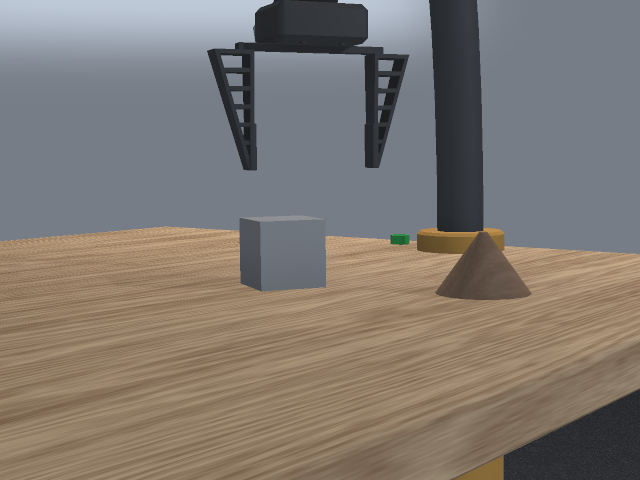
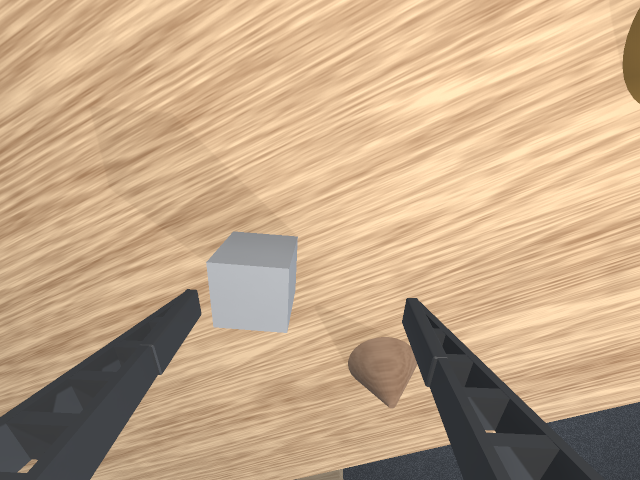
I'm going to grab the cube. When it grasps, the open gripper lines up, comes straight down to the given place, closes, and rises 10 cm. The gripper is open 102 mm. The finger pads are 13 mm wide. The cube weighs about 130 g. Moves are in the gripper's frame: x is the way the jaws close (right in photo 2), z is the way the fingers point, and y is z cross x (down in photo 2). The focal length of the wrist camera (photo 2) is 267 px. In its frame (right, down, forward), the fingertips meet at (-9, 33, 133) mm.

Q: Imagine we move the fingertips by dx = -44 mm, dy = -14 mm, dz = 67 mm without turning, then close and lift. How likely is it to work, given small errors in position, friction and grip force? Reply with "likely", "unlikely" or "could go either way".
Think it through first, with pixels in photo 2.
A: Open fingertips: (177, 225) and (320, 230)
Their height above the table: 22 mm
Way in: clear.
Between the pads: nothing. They close 6 mm to the side of it.
Answer: unlikely
